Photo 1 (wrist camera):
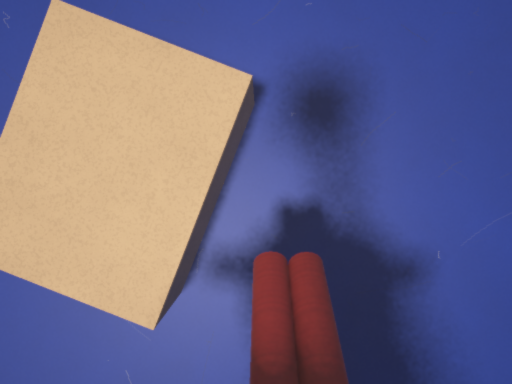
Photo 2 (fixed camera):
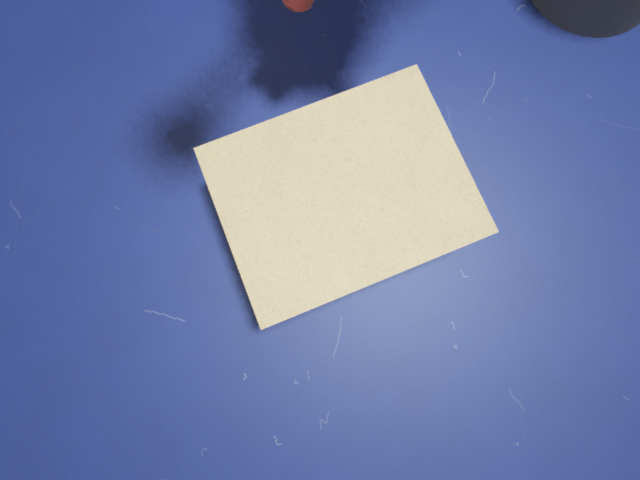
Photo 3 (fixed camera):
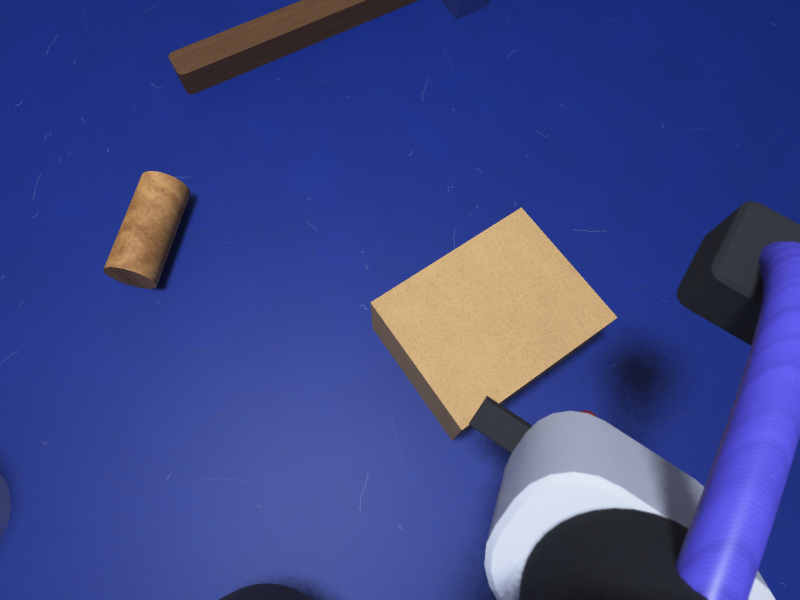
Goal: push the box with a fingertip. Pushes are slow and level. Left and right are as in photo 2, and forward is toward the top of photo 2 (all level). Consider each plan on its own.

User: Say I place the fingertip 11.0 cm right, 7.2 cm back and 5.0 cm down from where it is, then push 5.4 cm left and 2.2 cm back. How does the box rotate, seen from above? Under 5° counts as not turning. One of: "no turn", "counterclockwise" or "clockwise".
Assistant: clockwise

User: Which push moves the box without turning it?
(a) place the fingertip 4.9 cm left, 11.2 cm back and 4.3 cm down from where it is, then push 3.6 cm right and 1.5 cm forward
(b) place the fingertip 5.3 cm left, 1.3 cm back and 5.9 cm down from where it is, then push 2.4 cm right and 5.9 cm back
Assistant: (a)

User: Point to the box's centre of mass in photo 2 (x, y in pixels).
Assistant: [340, 202]

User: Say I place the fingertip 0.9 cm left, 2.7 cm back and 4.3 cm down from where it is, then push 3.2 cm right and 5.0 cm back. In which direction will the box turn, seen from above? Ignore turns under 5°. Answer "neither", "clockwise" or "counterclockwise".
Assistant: neither

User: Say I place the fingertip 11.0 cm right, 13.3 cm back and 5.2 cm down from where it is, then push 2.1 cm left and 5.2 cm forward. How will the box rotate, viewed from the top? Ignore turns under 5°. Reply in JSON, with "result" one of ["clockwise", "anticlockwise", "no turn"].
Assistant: {"result": "anticlockwise"}

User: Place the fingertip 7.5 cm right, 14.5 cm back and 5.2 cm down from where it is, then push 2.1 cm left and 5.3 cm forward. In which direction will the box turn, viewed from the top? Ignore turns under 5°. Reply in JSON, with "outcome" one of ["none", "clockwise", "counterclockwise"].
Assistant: {"outcome": "counterclockwise"}

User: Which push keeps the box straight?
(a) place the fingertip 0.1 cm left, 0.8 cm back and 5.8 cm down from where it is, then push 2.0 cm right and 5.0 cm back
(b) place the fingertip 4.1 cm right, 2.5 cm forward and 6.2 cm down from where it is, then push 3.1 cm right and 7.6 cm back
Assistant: (a)

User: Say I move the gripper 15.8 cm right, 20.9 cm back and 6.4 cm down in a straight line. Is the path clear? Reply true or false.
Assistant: false
